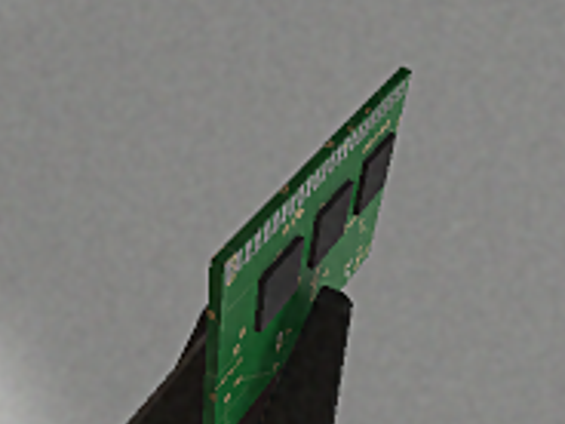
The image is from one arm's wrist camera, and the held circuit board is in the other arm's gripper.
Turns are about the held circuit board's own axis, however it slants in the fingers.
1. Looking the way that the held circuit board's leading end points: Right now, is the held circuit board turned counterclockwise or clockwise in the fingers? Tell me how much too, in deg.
Counterclockwise, 12 degrees

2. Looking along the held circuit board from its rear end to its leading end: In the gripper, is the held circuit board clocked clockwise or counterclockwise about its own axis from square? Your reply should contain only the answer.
Counterclockwise

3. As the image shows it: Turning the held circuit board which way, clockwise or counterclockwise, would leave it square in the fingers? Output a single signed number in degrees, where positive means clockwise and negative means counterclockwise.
-12
